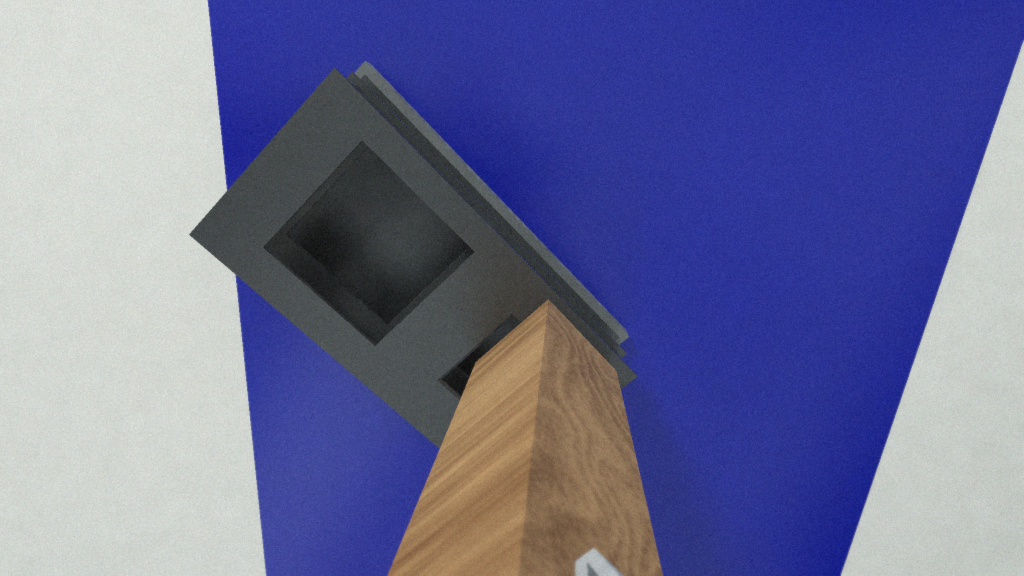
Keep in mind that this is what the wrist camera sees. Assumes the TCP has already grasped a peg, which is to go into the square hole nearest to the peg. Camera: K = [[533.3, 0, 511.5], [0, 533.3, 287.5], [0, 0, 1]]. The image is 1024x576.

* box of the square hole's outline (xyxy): [441, 317, 579, 441]

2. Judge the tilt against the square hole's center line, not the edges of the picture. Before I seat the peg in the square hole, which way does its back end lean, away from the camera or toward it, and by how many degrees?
Toward the camera, by 4 degrees.

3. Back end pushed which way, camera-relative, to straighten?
Away from the camera.
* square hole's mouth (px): (510, 381)
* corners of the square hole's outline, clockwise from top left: (441, 380), (512, 317), (579, 383), (509, 441)
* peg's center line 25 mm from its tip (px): (542, 399)
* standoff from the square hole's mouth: 0.3 cm
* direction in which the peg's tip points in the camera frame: [0.10, -0.26, 0.96]
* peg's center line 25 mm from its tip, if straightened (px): (550, 404)

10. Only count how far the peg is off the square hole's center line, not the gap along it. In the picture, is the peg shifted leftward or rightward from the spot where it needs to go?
It's shifted rightward.

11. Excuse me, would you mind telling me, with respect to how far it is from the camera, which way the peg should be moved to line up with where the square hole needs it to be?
Farther from the camera
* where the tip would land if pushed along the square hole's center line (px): (544, 363)
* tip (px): (545, 366)
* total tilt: 7°
